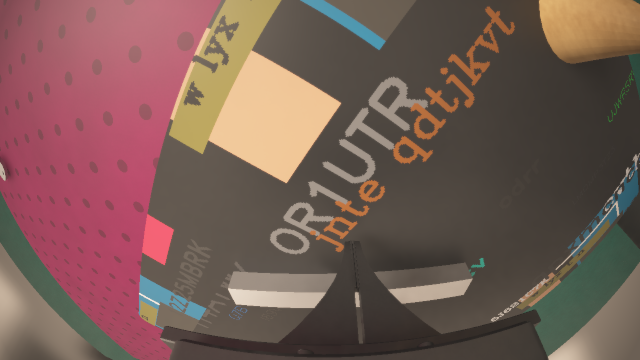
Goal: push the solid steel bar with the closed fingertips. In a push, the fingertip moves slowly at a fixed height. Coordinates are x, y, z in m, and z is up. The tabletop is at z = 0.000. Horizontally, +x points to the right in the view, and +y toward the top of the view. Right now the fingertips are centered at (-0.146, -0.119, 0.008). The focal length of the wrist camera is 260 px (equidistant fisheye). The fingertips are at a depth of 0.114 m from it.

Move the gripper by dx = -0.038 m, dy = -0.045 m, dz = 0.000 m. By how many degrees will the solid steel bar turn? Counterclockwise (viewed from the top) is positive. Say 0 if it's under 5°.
10
